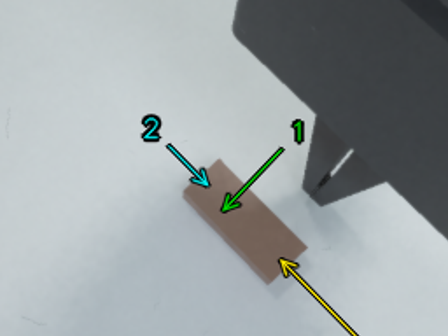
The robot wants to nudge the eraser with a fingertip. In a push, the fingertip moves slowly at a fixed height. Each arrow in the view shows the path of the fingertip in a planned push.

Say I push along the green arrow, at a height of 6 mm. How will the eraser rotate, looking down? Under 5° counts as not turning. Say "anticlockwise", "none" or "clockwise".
anticlockwise
